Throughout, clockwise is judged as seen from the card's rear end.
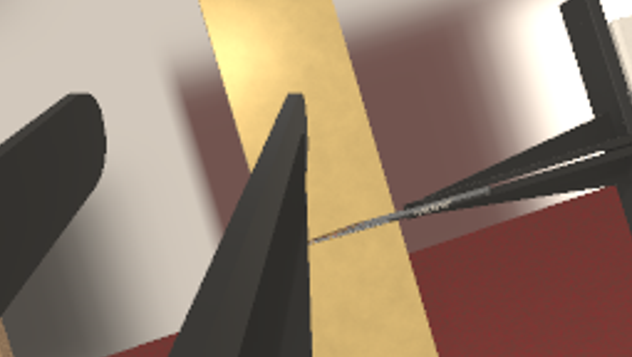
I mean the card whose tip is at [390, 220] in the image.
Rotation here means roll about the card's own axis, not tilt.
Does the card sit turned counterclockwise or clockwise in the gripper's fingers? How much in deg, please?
counterclockwise, 1°
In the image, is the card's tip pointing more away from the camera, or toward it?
toward
